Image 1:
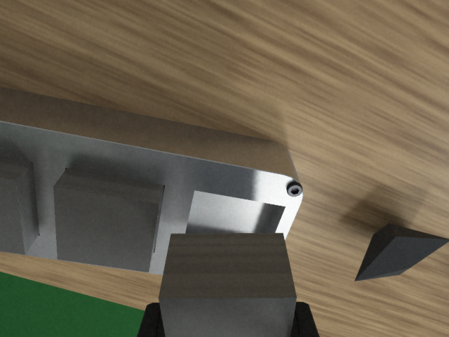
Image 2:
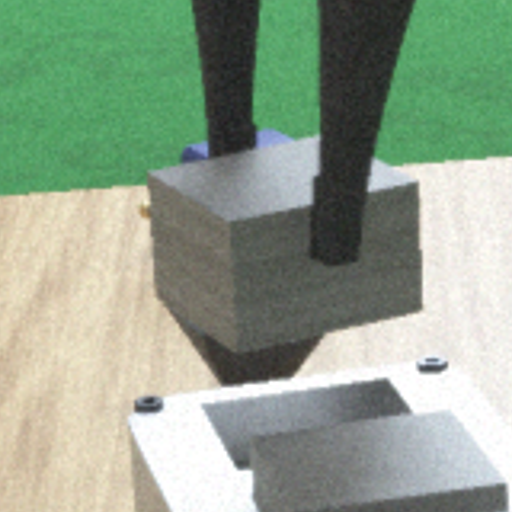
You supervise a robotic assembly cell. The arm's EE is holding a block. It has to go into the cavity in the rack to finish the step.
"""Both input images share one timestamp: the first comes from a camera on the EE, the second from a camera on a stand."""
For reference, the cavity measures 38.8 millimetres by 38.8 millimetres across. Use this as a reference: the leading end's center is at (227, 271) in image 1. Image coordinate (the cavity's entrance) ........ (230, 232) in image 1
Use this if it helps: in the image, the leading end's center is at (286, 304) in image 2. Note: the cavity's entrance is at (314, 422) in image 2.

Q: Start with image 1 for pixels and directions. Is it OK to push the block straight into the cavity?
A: Not yet. Roll the block 13° clockwise, as seen from its back end. Shift the block 1.5 mm right and 5.3 mm farther from the camera. Then push it straight in.
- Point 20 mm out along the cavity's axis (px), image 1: (231, 268)
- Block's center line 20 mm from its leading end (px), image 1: (227, 321)
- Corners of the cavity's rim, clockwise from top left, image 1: (194, 190), (285, 206), (260, 268), (180, 256)
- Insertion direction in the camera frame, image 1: [-0.01, -0.53, 0.85]
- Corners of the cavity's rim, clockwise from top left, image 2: (197, 403), (388, 376), (438, 443), (236, 472)
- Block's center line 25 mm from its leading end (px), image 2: (280, 179)
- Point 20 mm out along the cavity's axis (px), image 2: (309, 326)
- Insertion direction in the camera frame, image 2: [0.13, 0.90, 0.42]
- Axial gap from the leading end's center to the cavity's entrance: 26.1 mm
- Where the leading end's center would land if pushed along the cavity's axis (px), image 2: (293, 431)
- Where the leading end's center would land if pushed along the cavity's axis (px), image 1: (226, 223)
